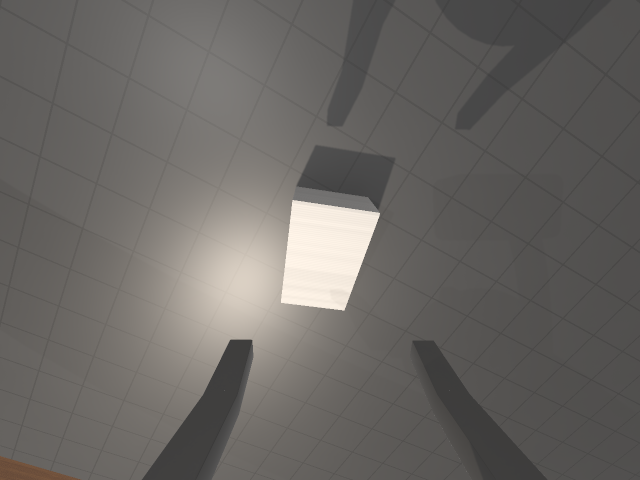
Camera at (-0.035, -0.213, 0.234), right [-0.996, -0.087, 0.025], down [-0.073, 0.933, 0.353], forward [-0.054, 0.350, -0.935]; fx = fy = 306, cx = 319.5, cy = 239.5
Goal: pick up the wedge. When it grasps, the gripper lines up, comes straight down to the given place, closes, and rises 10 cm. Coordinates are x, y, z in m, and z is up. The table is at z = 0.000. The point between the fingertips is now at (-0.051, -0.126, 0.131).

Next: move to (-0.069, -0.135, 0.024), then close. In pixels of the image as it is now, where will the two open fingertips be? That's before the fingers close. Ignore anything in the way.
(303, 240) and (393, 241)

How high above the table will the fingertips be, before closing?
0.024 m

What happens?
A finger hits the wedge on the way in.
